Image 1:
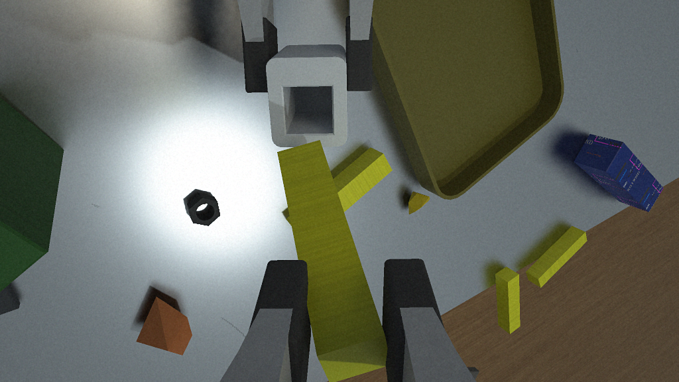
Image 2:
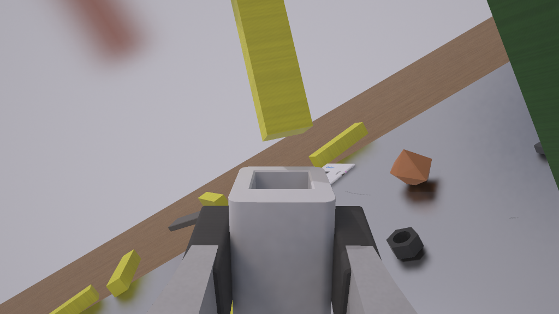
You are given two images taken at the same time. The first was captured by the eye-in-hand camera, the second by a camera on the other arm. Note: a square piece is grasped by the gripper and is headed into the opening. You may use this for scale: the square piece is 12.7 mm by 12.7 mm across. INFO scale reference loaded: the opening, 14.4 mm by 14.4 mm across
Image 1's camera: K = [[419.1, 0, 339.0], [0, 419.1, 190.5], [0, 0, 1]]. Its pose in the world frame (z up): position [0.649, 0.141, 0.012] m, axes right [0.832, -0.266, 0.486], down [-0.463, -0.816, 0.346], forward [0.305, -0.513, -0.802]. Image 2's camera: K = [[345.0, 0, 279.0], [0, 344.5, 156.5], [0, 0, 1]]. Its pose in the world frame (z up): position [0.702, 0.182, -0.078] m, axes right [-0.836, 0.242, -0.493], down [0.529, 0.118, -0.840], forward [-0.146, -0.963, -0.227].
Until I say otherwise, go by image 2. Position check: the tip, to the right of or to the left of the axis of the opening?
right

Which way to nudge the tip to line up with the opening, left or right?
left

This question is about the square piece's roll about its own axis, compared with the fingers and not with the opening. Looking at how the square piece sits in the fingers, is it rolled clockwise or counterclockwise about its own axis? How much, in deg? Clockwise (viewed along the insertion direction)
counterclockwise, 9°

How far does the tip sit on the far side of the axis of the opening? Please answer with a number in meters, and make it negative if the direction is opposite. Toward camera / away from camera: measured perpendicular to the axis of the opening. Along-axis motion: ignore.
0.0132

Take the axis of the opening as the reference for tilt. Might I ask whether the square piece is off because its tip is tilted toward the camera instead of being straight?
Yes

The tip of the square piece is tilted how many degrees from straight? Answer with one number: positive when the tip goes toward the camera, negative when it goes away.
+18°

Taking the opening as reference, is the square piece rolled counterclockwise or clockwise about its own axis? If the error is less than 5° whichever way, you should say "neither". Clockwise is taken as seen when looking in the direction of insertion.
counterclockwise

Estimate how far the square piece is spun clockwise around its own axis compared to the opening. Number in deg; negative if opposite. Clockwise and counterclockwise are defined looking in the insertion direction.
-11

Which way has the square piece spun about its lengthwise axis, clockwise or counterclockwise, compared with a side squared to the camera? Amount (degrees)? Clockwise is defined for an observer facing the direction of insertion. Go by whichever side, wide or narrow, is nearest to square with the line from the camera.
counterclockwise, 11°

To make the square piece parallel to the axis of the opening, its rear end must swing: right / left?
right

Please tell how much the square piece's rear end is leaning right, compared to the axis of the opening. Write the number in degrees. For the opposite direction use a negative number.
-13

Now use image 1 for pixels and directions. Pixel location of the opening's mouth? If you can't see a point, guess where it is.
(308,111)

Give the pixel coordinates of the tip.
(303,162)

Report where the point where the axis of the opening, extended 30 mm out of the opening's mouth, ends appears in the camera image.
(298,142)

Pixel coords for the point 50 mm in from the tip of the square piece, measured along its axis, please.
(341,307)

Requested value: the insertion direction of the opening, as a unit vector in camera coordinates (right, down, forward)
[0.01, -0.42, 0.91]

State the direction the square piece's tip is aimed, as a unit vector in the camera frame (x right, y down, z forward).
[-0.22, -0.65, 0.72]

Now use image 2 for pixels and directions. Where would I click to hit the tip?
(286,134)

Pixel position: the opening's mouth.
(281,178)

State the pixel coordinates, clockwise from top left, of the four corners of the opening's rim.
(255,170), (308,170), (312,188), (250,188)

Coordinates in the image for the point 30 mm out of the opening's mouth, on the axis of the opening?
(281,55)

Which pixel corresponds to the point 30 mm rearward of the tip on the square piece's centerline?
(263,33)

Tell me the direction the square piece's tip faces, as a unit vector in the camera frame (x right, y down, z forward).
[0.22, 0.97, -0.06]

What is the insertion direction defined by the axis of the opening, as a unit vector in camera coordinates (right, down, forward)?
[0.00, 0.97, 0.25]

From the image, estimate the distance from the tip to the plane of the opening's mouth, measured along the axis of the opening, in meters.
0.0090 m

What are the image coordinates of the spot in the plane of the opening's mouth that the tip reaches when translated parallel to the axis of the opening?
(286,164)

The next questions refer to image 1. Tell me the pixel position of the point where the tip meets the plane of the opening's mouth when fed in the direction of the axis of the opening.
(306,152)
